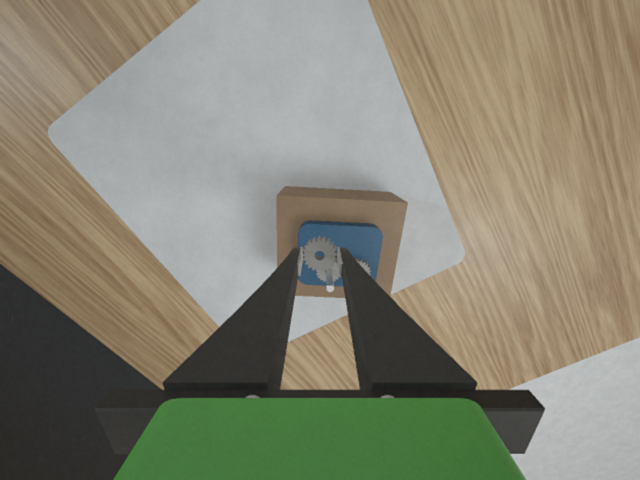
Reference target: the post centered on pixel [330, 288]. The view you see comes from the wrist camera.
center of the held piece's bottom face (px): [320, 252]
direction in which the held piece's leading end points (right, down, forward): [0.09, -0.30, 0.95]
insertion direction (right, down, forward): [0.00, -0.36, 0.93]
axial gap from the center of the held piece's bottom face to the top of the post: 9.8 mm
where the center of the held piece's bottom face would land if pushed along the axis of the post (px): [320, 247]
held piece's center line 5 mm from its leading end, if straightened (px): [320, 254]
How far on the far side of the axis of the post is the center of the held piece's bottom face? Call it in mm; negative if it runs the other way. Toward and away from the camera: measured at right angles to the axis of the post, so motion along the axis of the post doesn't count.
-38.9
